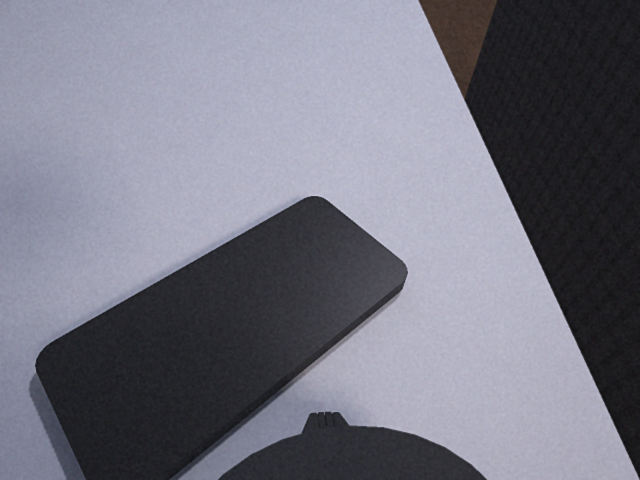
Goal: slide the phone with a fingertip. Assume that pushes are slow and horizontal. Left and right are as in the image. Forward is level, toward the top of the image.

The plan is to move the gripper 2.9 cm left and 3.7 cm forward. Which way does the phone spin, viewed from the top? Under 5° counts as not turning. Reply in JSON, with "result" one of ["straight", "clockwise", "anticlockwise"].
{"result": "straight"}

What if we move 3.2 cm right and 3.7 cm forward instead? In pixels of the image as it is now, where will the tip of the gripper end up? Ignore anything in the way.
[397, 336]

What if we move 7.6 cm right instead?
[527, 428]

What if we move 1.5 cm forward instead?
[324, 385]

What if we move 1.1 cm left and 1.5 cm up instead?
[294, 412]

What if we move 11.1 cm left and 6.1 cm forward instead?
[81, 284]
